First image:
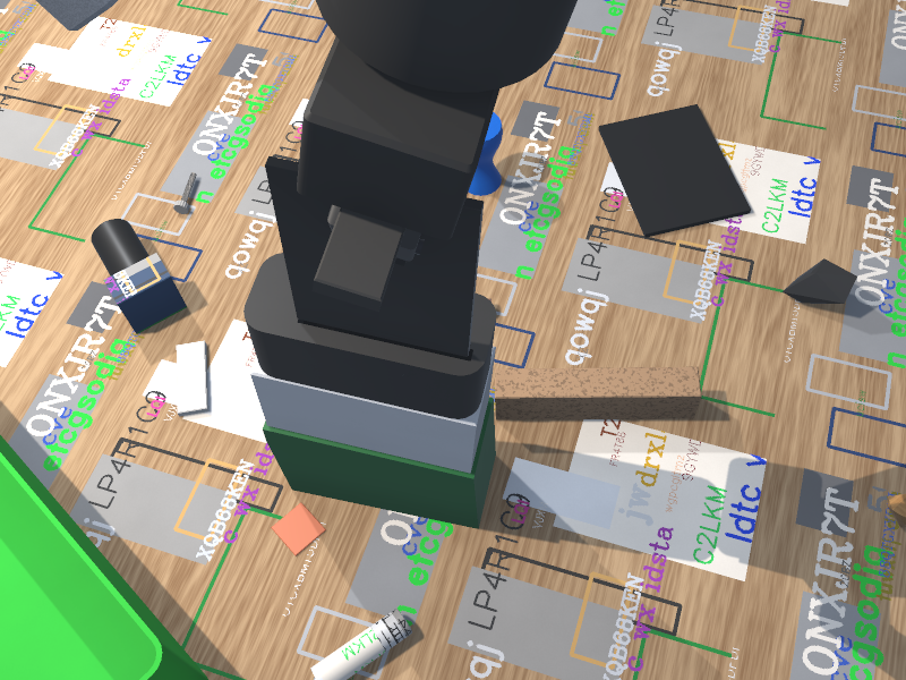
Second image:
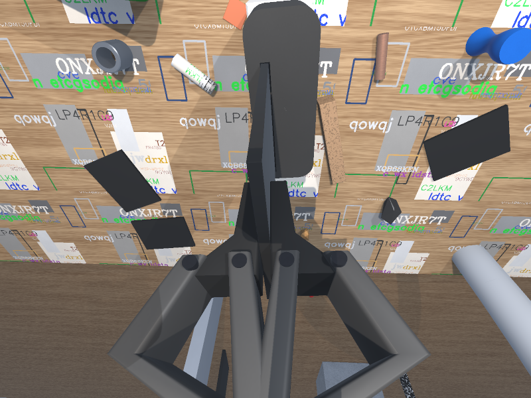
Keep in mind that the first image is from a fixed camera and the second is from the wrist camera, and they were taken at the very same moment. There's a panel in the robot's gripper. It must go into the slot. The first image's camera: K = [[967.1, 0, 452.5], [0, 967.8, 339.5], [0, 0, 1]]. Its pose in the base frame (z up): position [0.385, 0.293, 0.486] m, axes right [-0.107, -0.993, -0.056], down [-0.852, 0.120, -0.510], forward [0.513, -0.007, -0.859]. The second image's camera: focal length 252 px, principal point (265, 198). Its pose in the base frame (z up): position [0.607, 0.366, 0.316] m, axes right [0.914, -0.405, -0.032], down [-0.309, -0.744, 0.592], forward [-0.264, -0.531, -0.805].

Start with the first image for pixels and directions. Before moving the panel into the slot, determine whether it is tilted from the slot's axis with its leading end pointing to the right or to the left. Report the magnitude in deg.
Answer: 0 deg
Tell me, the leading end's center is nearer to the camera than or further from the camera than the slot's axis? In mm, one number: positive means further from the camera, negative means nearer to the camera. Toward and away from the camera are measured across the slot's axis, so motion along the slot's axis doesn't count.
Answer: 0.2
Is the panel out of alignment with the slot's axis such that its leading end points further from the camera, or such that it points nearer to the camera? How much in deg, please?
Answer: 0 deg
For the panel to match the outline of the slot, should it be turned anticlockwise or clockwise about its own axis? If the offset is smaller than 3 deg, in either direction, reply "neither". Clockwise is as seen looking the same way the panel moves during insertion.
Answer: neither
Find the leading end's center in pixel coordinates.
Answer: (383, 333)
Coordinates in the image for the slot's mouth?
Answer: (384, 336)
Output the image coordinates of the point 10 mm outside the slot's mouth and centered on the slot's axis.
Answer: (384, 322)
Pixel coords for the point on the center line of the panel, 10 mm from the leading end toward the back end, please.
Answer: (382, 320)
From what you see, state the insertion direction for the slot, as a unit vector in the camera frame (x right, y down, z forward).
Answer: [-0.03, 0.49, 0.87]
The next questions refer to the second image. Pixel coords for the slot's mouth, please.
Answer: (269, 125)
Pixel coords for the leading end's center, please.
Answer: (269, 125)
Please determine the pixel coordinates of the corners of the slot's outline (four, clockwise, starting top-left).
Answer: (259, 62), (269, 62), (276, 171), (268, 172)
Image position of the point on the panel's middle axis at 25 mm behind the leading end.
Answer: (268, 146)
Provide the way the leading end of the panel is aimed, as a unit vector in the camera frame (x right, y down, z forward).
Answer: [0.03, -0.66, 0.75]
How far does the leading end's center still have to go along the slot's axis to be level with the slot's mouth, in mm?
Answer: 1.4 mm
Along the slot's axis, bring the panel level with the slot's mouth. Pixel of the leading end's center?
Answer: (269, 124)
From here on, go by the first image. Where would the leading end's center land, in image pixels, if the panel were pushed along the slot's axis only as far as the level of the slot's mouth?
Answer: (383, 335)
